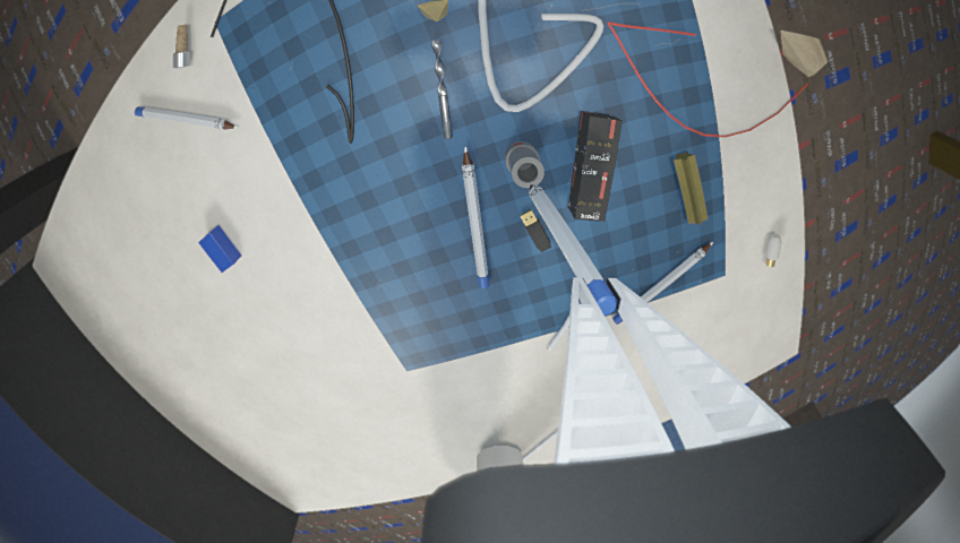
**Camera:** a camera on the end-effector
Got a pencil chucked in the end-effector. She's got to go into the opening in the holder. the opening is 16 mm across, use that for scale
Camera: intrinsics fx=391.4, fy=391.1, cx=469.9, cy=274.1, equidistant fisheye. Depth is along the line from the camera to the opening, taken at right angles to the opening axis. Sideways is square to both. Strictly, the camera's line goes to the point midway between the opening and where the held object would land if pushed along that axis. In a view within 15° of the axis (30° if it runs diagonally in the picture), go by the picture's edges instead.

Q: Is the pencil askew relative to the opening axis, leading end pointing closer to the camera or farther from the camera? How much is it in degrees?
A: 3.9° closer
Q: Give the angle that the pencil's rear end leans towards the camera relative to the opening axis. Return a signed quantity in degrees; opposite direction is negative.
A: -3.9
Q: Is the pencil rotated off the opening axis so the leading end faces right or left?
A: left
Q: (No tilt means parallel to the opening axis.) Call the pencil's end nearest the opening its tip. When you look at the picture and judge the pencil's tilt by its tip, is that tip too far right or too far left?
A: The tip is too far left.
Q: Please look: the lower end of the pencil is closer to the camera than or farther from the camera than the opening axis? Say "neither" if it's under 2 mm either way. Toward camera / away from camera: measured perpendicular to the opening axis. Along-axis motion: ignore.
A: farther
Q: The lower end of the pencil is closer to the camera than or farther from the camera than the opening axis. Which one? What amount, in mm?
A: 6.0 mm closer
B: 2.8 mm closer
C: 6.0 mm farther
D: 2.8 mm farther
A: D
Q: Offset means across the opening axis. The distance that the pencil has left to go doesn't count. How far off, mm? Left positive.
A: 1.7 mm
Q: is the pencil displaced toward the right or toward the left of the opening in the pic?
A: toward the left
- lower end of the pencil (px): x=530, y=184
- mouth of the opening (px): x=528, y=172
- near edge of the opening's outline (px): x=524, y=163
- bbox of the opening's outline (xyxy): [517, 163, 538, 182]
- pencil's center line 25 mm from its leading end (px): x=539, y=197
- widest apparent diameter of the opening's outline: 20 px
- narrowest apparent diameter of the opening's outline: 19 px
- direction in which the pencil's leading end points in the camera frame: [-0.09, -0.55, 0.83]
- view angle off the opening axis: 18.8°
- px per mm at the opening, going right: 1.3
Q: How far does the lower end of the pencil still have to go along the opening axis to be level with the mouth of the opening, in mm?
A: Can't tell exactly at this size: about 4 to 36 mm. A closer look would help.
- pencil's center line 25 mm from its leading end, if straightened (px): x=535, y=196
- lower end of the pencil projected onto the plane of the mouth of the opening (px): x=527, y=176
